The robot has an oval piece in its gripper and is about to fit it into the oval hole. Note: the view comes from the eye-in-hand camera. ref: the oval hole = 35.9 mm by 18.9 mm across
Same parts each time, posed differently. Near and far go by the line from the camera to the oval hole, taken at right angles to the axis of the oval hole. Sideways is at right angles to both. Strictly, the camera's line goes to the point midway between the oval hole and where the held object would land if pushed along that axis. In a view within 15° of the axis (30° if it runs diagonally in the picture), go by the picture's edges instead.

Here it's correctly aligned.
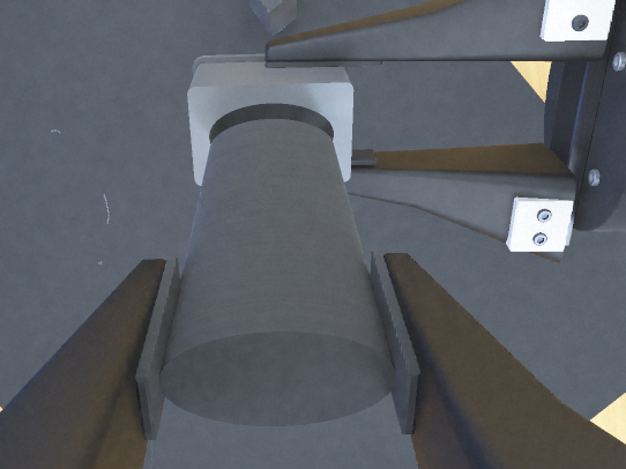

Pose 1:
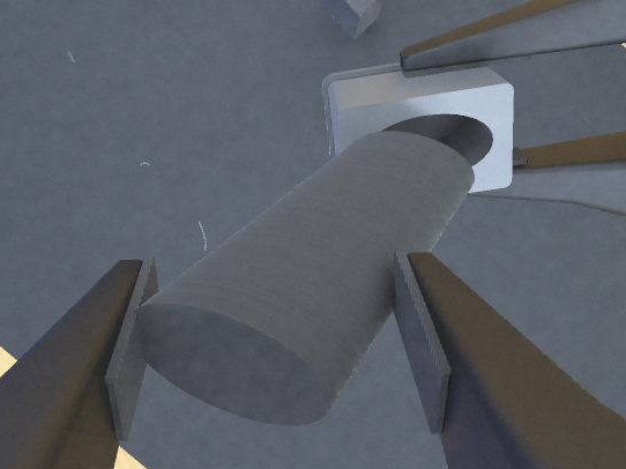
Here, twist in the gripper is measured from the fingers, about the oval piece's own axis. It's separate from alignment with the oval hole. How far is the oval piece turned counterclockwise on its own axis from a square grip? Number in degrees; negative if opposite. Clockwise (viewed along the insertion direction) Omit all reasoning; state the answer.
-9
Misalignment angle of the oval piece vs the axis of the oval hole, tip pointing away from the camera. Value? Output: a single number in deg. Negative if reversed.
17
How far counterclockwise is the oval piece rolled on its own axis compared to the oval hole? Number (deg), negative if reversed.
-15

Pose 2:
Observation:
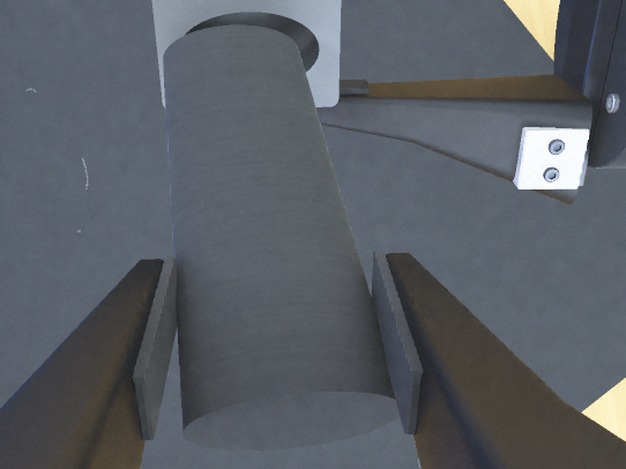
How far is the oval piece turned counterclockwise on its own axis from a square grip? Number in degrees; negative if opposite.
-2
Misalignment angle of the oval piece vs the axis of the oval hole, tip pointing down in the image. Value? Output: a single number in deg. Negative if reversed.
-20
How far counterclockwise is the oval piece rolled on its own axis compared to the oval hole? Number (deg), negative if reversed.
-1
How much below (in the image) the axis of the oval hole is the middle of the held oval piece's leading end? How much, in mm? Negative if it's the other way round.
0.3

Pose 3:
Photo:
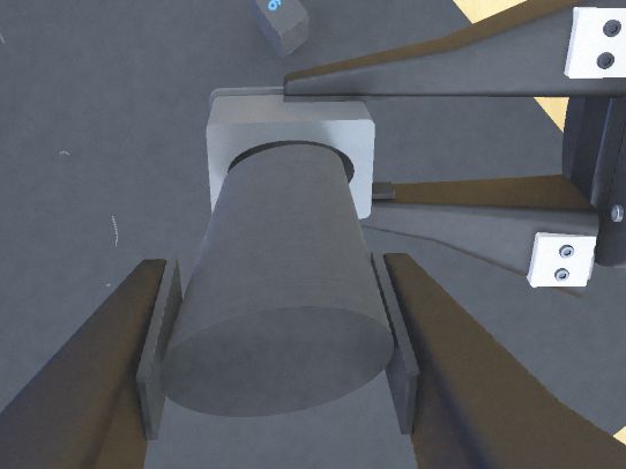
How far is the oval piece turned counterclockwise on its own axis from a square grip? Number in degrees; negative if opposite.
11
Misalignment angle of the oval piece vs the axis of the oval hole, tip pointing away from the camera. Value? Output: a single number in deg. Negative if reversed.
6
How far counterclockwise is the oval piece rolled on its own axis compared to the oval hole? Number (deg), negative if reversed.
11
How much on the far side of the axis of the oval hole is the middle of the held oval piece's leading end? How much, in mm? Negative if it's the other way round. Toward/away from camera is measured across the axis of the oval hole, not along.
-0.6

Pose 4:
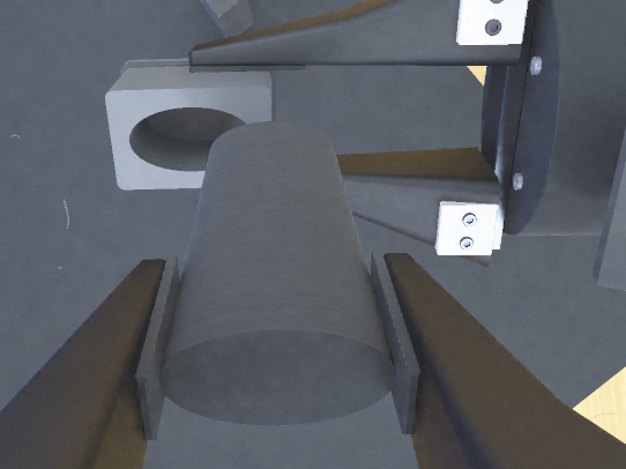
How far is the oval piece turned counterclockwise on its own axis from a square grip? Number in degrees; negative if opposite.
0
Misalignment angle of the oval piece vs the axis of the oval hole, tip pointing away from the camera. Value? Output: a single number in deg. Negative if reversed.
0
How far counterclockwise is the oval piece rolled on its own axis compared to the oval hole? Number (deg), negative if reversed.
0
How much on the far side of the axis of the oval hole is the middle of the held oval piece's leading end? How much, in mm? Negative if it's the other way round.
-4.1

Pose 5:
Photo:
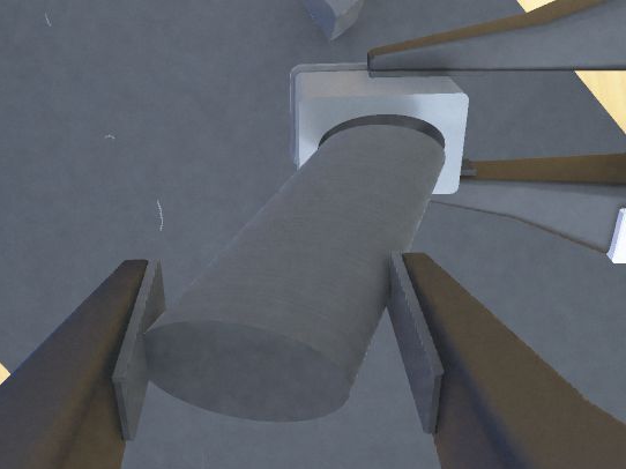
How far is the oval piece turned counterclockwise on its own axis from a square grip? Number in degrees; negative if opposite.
3
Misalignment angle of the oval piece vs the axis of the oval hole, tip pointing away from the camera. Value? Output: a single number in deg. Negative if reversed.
10
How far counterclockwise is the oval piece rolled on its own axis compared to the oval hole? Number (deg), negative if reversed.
3
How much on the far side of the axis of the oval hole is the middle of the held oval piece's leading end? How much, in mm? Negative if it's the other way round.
-2.2

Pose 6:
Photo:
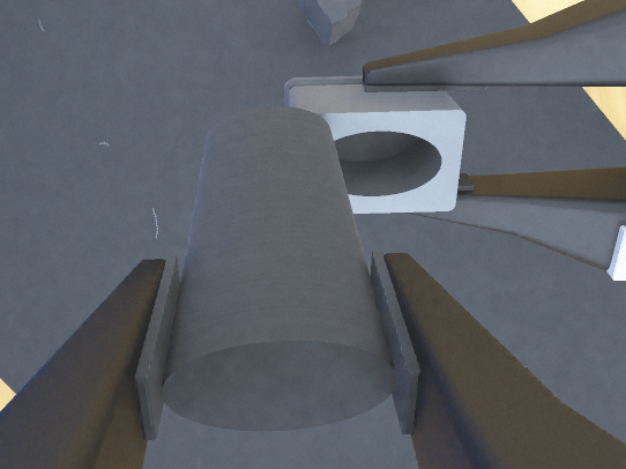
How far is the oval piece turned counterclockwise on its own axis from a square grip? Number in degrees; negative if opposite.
3
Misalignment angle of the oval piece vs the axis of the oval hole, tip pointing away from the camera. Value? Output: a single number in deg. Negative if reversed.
-3
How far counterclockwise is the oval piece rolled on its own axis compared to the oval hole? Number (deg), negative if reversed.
3
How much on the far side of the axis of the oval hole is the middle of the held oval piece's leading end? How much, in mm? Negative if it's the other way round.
-15.1

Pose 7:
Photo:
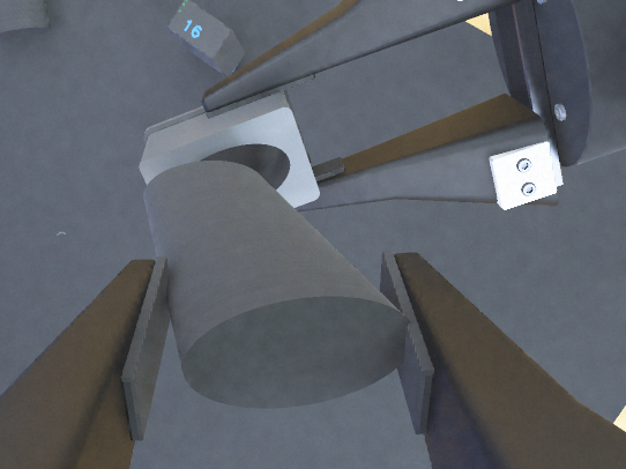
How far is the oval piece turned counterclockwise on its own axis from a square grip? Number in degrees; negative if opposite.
1
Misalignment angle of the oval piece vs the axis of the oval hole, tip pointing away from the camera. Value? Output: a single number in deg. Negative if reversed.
6
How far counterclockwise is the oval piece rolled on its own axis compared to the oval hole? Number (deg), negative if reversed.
-18
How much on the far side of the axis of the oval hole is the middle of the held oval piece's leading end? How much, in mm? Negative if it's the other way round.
-0.5
